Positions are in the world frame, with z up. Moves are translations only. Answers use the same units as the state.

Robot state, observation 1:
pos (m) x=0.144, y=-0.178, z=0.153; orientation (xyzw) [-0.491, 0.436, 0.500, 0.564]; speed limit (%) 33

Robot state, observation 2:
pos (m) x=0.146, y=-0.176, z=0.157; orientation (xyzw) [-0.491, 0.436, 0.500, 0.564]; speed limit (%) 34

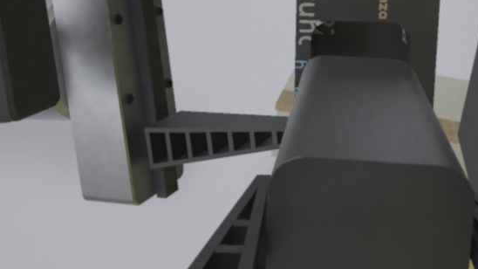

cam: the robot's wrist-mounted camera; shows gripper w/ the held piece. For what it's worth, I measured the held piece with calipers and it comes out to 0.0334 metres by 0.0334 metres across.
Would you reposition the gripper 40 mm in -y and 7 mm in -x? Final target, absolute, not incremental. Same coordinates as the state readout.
x=0.139, y=-0.216, z=0.157
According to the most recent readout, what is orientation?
[-0.491, 0.436, 0.500, 0.564]
